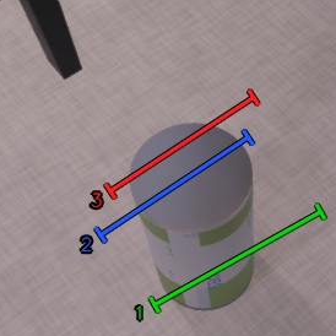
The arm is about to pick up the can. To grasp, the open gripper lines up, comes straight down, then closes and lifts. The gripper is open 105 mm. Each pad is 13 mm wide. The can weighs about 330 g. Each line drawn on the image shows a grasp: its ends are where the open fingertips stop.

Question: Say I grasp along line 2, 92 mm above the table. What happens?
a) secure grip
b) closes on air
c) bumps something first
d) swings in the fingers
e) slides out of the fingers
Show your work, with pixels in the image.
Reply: Open fingertips: [100, 235] and [248, 137]
Way in: clear.
The fingers overlap it by 30 mm from their tips.
Width at the pads: 62 mm
Once gripped, the pads press on it about 15° from head-on.
Weight: about 330 g
Center of mass: [199, 225], 16 mm horizontally from the middle of where it's gripped
The pads can hold that.
Answer: a
